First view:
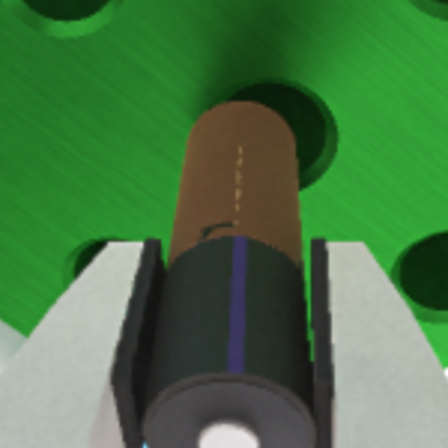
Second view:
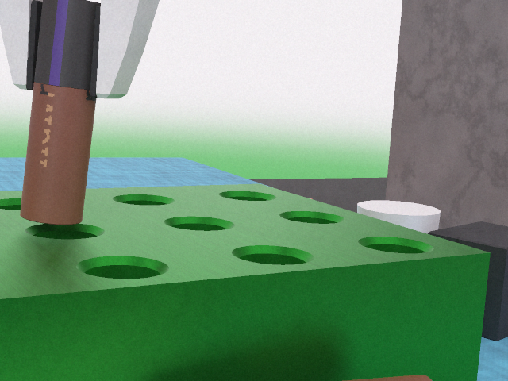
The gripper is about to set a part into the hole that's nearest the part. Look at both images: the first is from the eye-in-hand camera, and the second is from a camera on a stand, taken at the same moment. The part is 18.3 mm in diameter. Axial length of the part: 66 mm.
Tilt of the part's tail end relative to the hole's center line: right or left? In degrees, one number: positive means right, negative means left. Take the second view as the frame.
5
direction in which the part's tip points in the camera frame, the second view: [-0.14, 0.98, 0.13]
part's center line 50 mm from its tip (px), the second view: [69, 52]
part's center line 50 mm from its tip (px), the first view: [232, 346]
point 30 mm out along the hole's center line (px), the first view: [257, 244]

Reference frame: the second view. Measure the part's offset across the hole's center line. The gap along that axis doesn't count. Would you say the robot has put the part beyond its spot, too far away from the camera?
Yes

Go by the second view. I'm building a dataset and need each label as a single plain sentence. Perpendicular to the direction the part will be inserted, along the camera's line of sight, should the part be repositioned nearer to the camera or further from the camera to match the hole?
It should be repositioned nearer to the camera.
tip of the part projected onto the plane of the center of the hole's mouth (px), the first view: [242, 140]

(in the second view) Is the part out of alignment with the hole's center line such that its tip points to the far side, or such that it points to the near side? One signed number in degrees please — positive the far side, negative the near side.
-1
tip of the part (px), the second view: [51, 219]
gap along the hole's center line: 3 mm
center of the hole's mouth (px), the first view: [270, 138]
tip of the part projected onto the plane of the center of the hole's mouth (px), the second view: [50, 229]
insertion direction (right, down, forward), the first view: [0.03, -0.48, 0.88]
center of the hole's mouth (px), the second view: [65, 230]
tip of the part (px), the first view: [241, 149]

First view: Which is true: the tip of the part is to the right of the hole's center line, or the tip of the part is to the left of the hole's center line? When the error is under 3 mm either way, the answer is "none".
left

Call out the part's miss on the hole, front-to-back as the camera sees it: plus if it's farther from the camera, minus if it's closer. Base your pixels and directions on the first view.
+1 mm

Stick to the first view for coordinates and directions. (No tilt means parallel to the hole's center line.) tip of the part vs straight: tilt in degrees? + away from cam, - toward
+3°

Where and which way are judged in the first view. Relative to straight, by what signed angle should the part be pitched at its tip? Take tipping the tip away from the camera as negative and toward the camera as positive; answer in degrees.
+3°
